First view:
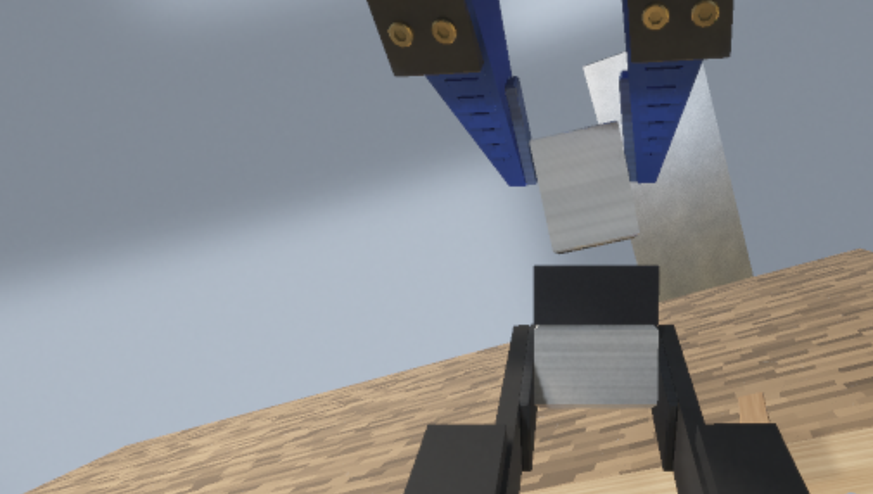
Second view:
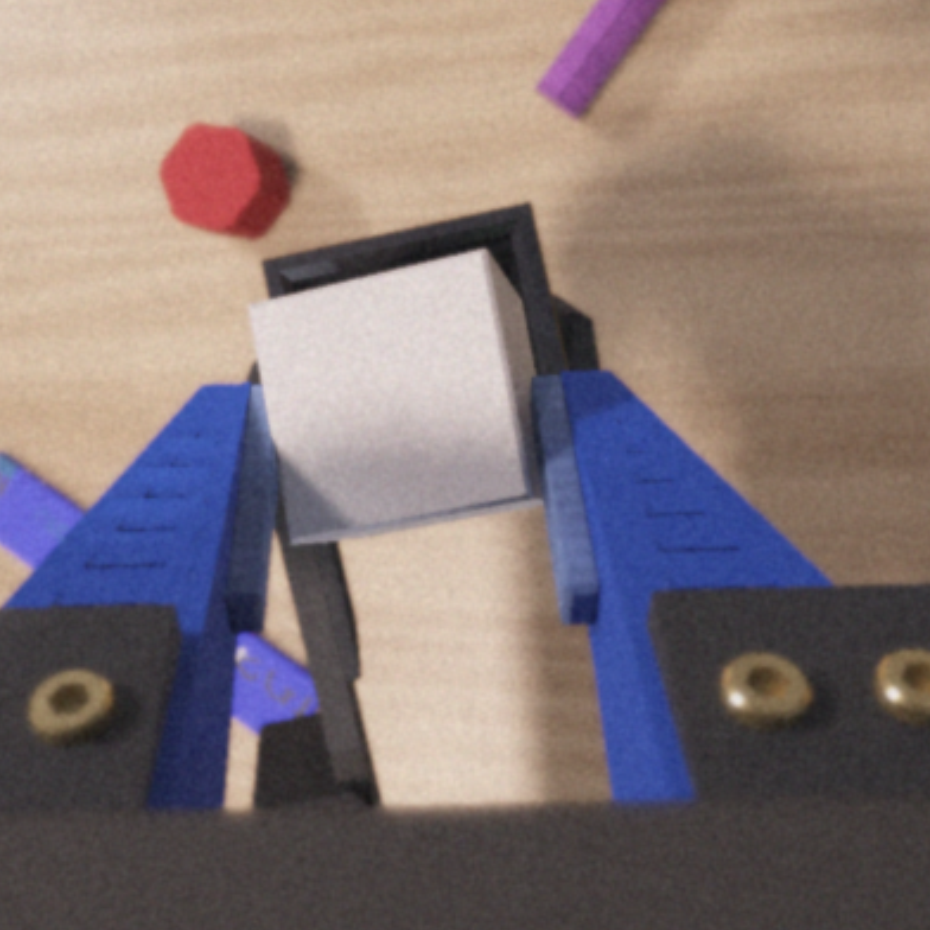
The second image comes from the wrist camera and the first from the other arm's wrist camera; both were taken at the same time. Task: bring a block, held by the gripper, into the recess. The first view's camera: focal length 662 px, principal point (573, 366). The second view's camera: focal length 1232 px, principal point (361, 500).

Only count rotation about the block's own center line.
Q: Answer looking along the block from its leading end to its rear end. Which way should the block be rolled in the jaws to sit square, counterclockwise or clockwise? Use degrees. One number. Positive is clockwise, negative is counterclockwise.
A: -9
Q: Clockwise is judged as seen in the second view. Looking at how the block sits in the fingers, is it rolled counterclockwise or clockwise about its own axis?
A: counterclockwise
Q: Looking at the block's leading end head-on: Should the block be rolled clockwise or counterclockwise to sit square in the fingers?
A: counterclockwise
